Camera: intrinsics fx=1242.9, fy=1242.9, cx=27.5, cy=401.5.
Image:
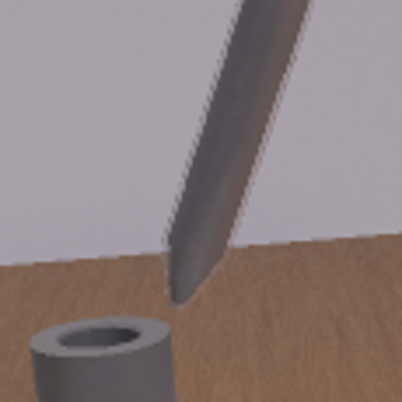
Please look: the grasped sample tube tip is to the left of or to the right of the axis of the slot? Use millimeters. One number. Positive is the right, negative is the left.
+10.6
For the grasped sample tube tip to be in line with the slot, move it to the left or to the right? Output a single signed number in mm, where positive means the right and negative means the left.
-10.6
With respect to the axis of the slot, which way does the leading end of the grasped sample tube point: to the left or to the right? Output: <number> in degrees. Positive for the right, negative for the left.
-21.3
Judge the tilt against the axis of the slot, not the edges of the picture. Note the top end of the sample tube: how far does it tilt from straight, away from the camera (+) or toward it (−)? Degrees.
-5.3°
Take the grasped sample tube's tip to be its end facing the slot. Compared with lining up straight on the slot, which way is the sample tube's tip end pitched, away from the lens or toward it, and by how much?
Away from the lens, 5.3°
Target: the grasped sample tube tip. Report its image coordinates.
(176, 307)
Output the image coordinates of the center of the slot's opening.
(99, 335)
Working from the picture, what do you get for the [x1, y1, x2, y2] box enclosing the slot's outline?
[59, 324, 140, 347]
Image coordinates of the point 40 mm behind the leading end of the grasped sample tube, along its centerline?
(274, 6)
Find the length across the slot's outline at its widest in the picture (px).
81 px
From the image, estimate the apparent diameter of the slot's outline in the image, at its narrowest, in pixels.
22 px
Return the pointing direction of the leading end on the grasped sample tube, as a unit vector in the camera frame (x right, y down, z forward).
[-0.25, 0.88, 0.40]
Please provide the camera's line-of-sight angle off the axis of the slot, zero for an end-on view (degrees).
74.5°
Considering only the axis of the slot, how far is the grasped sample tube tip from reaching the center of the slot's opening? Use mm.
3.0 mm
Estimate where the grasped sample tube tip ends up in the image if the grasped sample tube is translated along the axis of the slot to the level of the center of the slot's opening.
(177, 328)
